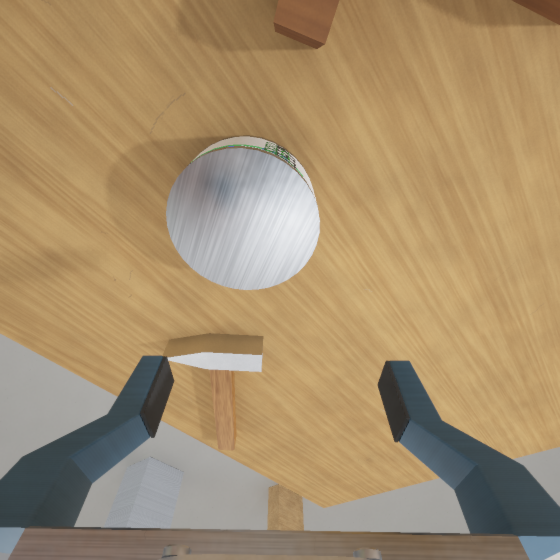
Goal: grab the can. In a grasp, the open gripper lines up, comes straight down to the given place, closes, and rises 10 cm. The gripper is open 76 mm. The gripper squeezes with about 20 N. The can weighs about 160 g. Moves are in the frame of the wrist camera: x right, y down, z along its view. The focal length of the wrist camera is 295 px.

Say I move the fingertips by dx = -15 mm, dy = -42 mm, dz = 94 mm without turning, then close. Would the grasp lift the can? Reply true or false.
false
